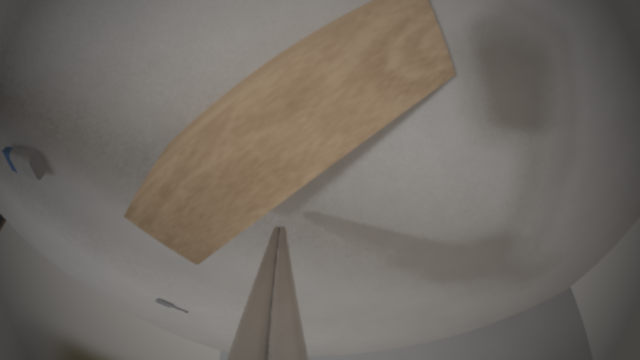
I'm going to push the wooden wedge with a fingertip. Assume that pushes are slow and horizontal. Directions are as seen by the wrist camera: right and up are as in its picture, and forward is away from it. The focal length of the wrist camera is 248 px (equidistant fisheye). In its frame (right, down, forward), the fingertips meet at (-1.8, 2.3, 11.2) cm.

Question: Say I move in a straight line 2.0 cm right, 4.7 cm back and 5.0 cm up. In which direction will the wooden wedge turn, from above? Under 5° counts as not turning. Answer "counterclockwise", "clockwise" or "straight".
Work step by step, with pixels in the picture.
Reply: The push goes from (280, 229) to (325, 81).
In the picture, it goes mostly up.
The center of mass is at (249, 146).
The push's line passes right of the center of mass.
Pushing up, right of the center of mass, turns it counterclockwise.
Answer: counterclockwise
